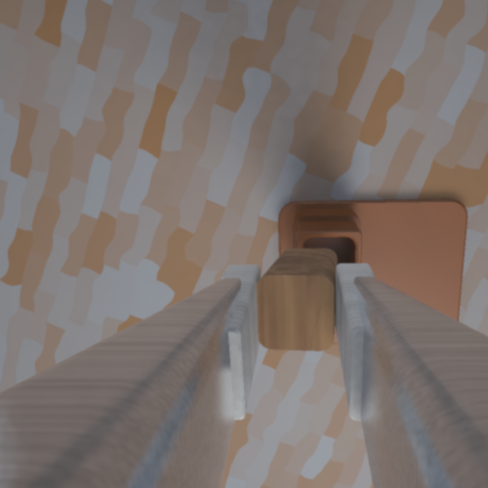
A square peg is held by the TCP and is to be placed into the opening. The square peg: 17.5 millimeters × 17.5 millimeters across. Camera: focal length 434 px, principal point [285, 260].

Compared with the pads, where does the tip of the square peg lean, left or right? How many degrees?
5° right
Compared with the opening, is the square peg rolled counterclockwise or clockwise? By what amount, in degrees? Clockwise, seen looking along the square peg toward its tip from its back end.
0°
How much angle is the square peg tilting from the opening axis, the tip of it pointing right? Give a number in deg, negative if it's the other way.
4
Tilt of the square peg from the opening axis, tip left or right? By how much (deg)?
4° right
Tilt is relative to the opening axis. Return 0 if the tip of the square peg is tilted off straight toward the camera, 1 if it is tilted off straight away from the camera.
1
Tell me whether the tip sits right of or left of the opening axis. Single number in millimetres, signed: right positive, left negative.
-7.0
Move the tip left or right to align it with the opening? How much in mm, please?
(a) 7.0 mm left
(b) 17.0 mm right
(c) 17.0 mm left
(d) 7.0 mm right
d
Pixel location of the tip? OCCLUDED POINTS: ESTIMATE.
[308, 276]
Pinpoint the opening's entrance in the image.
[329, 263]
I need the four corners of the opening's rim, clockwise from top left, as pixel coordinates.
[302, 237], [356, 237], [354, 287], [303, 288]
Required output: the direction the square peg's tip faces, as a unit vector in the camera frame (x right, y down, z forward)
[0.13, -0.18, 0.97]
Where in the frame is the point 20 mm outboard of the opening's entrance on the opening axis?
[332, 281]
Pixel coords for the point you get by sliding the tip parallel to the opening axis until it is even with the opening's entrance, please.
[308, 264]
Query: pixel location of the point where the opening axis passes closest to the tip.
[331, 274]
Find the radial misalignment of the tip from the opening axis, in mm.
7.0
